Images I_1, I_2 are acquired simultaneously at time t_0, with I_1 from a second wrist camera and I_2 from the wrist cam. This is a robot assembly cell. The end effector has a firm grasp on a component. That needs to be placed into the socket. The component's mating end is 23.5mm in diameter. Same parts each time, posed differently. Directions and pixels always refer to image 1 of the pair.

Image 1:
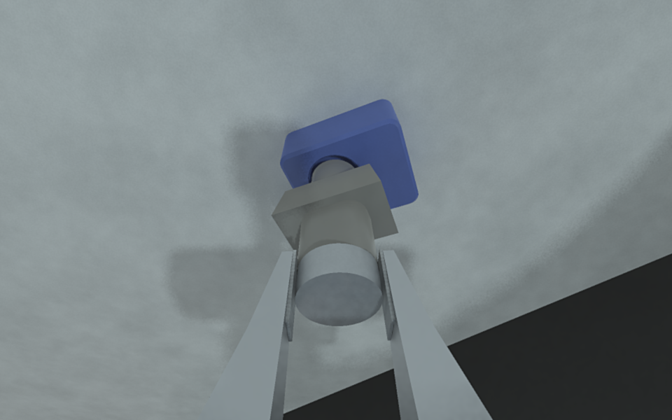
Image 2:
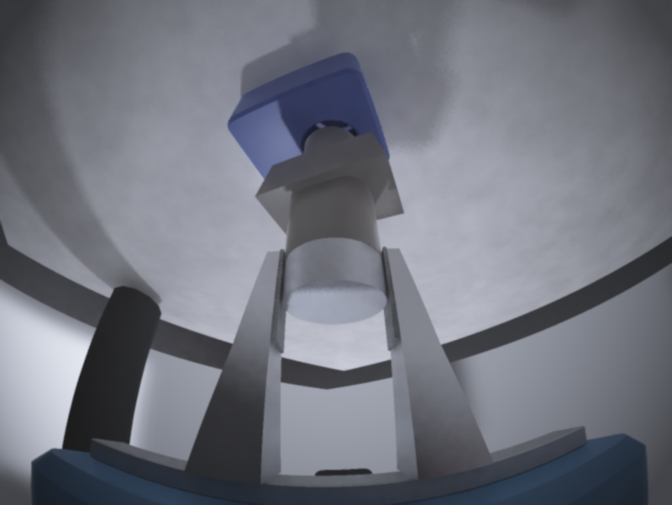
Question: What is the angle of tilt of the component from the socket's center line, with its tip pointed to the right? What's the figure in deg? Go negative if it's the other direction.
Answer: 0
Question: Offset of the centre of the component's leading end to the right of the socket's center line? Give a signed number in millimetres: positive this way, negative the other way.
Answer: +0.1
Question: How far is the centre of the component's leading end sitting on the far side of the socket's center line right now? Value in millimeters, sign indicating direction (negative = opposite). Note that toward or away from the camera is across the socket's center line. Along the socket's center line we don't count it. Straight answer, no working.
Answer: -0.3
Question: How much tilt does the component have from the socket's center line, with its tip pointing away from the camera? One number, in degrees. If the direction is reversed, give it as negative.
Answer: 0
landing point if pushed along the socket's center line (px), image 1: (335, 177)
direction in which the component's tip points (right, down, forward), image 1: [-0.01, -0.62, 0.78]
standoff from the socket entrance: 0.9 mm

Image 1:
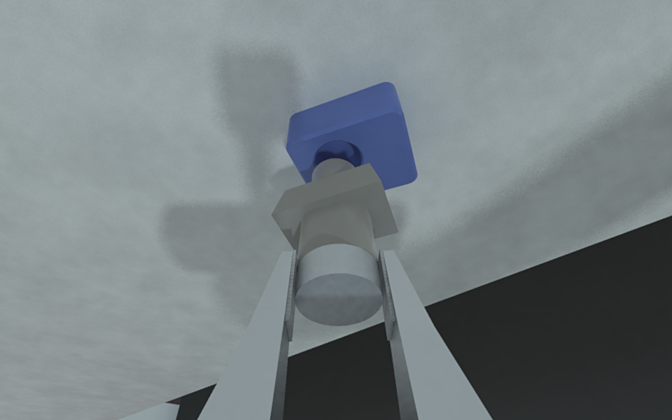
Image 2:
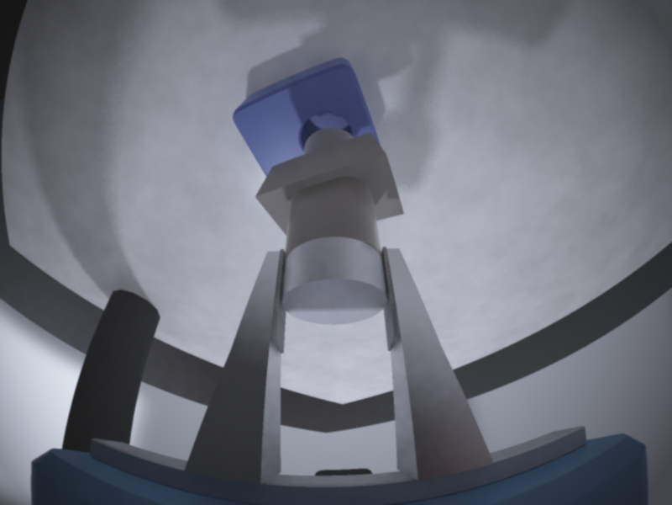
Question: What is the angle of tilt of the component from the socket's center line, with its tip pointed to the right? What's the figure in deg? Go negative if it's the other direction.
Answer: 0
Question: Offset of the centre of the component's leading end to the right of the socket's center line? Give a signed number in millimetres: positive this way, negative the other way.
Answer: -2.1
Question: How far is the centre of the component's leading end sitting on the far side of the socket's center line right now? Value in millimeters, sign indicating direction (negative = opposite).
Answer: -0.2
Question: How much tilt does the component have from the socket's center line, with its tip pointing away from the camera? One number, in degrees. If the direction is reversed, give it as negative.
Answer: +9
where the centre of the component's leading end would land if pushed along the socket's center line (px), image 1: (334, 161)
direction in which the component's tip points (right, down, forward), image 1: [-0.01, -0.63, 0.78]
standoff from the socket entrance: 12.9 mm

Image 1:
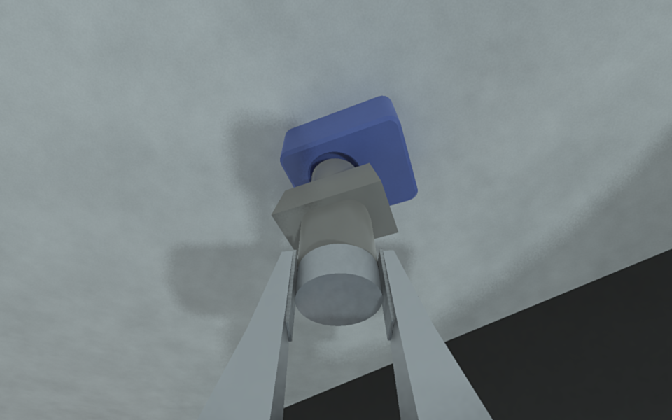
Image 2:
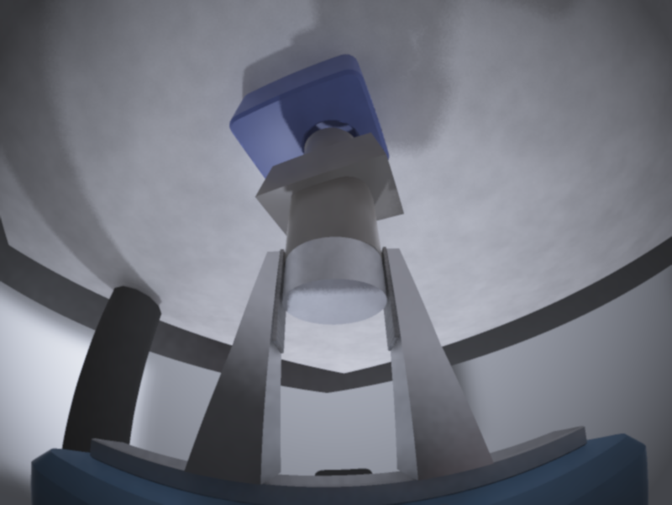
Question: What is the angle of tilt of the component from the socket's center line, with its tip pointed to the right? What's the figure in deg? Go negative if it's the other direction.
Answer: 0
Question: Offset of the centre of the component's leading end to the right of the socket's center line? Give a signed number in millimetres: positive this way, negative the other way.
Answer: +0.3
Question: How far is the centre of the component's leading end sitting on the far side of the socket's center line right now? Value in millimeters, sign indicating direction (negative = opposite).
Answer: 0.0
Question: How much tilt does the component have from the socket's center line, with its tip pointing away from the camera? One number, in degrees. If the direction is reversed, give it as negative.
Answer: 0
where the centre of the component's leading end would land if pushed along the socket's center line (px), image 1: (335, 175)
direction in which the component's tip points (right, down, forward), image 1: [-0.01, -0.63, 0.78]
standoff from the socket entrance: 2.4 mm

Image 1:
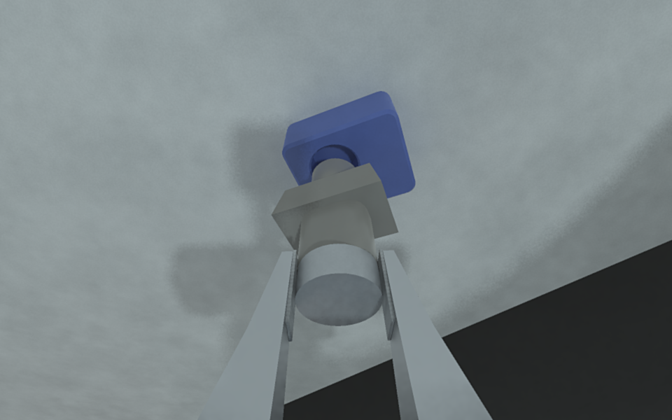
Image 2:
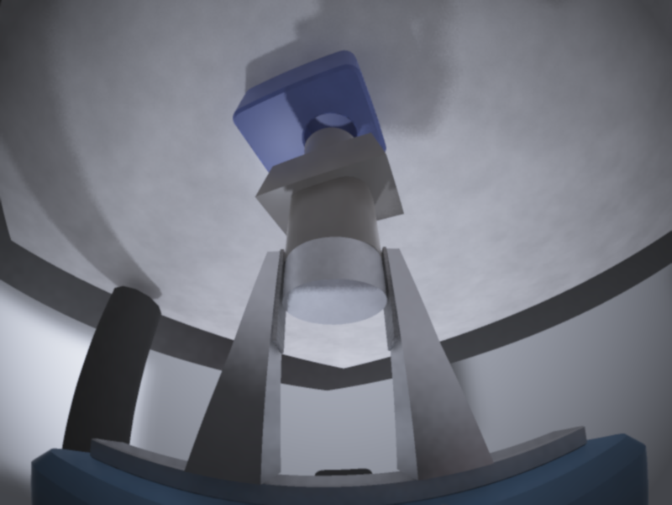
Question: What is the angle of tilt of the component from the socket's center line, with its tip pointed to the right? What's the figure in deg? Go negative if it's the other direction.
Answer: 0
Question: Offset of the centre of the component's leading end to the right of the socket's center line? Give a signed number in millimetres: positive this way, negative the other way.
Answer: 0.0
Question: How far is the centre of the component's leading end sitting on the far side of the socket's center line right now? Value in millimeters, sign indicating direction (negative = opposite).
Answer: 0.0
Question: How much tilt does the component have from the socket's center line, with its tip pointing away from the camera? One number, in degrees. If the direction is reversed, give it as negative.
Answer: 0
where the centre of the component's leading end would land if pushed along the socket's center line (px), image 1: (334, 167)
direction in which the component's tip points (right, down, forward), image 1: [-0.01, -0.63, 0.78]
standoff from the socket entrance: 9.7 mm
